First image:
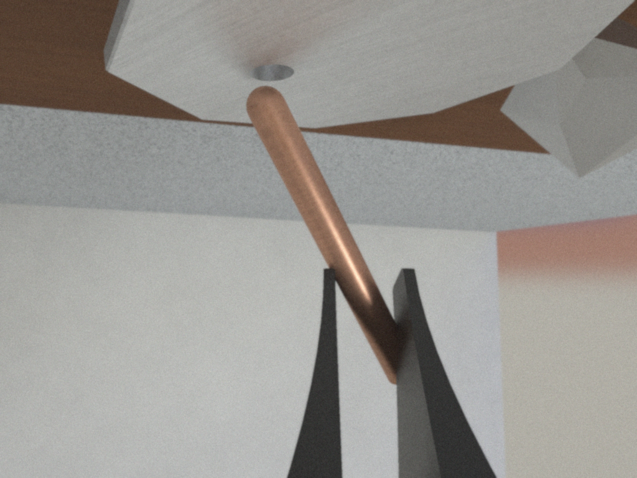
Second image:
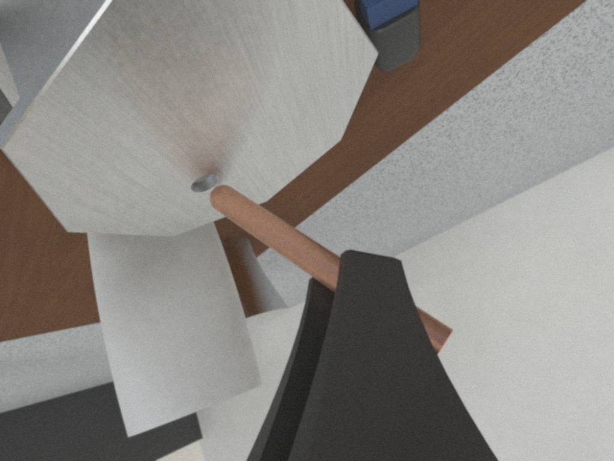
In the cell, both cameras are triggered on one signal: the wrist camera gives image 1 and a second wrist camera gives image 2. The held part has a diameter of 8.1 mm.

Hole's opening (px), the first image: (272, 73)
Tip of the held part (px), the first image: (256, 88)
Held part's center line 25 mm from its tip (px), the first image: (313, 198)
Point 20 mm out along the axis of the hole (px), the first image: (281, 177)
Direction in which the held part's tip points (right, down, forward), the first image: [-0.45, -0.85, -0.29]
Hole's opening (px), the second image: (205, 183)
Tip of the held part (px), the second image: (214, 192)
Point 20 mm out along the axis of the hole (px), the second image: (234, 241)
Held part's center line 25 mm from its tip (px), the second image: (275, 233)
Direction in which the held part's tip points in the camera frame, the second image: [-0.77, -0.49, 0.42]
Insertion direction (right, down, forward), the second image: [-0.48, -0.83, 0.29]
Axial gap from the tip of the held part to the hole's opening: 1.6 mm
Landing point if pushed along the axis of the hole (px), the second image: (212, 188)
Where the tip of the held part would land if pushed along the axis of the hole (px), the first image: (255, 80)
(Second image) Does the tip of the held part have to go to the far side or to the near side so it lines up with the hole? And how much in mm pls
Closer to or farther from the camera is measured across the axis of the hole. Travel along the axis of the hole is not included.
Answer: 4.5 mm to the near side
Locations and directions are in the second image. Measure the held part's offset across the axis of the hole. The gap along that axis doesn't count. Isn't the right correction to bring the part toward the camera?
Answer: Yes
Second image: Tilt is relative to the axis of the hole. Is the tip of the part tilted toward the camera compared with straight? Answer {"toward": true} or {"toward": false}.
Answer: {"toward": false}
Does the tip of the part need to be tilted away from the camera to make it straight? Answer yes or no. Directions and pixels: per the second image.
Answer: no
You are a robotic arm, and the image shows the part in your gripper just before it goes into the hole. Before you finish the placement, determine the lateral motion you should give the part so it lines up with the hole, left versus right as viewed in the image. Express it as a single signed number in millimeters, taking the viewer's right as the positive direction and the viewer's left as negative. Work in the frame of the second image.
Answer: -1.3 mm
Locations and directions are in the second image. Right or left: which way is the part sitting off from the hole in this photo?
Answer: right
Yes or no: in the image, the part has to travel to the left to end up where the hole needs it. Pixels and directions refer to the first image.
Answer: No
